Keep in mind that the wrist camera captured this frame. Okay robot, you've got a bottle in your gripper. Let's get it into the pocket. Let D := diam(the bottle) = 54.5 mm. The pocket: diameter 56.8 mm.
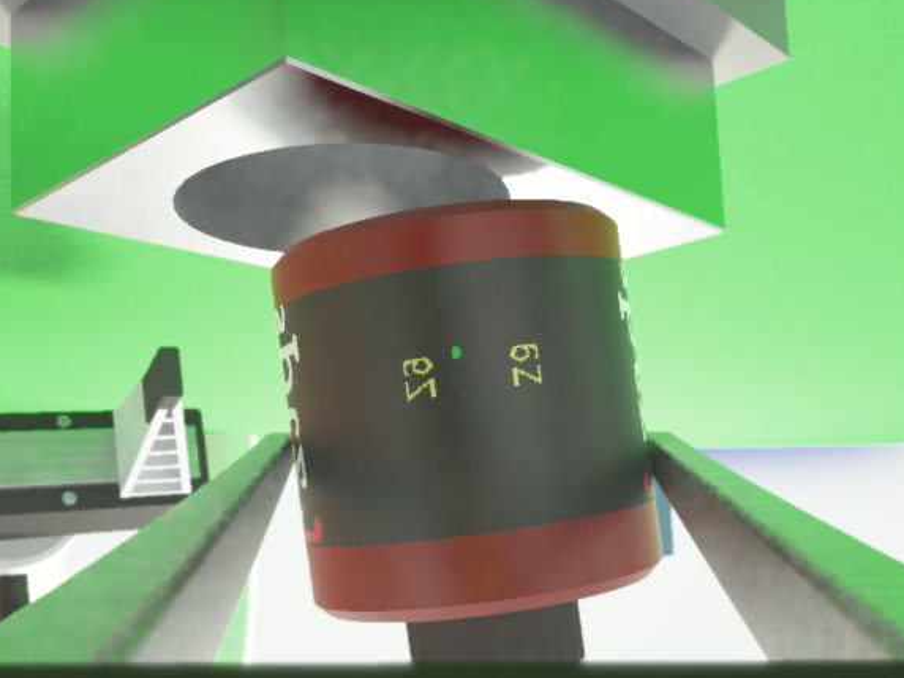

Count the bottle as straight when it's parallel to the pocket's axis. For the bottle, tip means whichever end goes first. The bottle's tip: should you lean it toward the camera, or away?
away

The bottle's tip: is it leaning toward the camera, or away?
toward

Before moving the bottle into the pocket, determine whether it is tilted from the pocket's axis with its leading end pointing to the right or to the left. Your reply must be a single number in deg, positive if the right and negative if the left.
-5.3

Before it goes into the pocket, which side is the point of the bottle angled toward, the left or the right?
It's angled toward the left.

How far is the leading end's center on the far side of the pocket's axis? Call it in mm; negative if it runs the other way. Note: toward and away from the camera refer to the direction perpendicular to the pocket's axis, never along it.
-13.7

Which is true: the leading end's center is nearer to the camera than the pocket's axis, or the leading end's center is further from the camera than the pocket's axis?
nearer

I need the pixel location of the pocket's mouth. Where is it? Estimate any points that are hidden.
[344, 208]

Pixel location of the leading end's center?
[441, 242]

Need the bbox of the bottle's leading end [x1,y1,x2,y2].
[281, 198, 602, 276]

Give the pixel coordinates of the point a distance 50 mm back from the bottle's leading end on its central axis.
[484, 558]

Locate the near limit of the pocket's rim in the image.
[332, 143]

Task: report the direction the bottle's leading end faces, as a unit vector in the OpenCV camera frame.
[-0.13, -0.99, 0.00]

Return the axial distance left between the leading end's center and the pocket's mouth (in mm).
10.7 mm

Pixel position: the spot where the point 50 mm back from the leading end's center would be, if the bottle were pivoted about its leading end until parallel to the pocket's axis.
[456, 563]

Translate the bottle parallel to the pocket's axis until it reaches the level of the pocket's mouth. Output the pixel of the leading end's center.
[438, 176]
